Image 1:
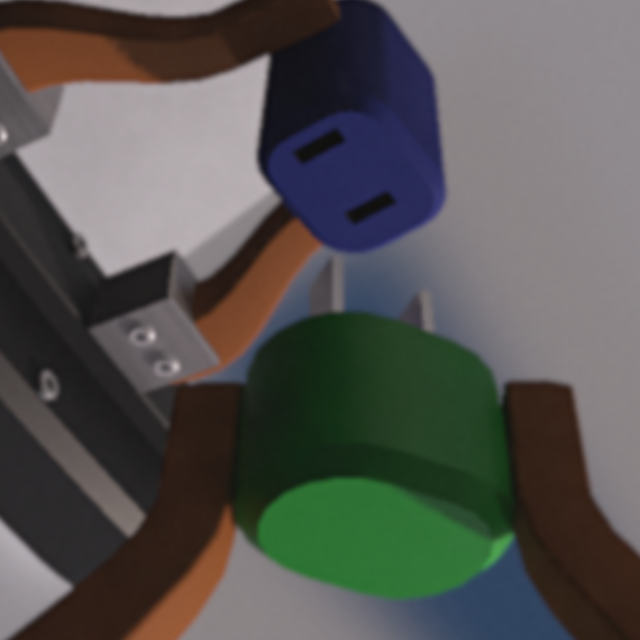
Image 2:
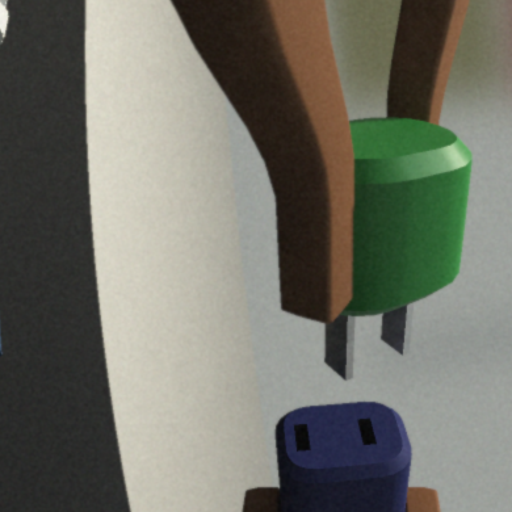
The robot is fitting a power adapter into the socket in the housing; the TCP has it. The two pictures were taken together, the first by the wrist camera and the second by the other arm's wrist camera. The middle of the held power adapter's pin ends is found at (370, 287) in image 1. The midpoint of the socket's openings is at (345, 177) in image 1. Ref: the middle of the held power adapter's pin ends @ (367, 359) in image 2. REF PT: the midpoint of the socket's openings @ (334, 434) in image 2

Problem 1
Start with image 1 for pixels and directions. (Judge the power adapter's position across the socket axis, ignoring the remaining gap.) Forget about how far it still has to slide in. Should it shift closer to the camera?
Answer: Yes
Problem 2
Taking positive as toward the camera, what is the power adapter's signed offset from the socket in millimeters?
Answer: -4.8 mm
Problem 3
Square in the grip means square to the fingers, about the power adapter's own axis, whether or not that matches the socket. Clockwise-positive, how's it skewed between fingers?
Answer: +29°
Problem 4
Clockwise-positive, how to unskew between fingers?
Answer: -29°
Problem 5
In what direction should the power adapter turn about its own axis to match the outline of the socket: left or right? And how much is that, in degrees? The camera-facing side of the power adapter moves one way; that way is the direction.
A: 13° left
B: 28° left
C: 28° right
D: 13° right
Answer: C
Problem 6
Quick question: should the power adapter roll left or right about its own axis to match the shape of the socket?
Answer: right
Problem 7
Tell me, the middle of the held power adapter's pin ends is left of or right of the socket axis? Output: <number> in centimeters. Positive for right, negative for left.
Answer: 0.35
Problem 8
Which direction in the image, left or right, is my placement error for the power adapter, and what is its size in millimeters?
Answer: Right, 3.5 mm
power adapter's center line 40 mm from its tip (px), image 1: (376, 537)
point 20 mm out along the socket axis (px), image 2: (334, 352)
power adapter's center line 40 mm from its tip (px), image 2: (378, 140)
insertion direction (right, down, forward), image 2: [-0.01, 0.86, 0.51]
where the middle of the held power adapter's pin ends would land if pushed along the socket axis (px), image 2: (364, 430)
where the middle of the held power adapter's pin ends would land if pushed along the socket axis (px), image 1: (369, 205)
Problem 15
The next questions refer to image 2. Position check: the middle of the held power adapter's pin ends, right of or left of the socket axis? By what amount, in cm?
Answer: right, 0.58 cm
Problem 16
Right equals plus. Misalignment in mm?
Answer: 5.8 mm
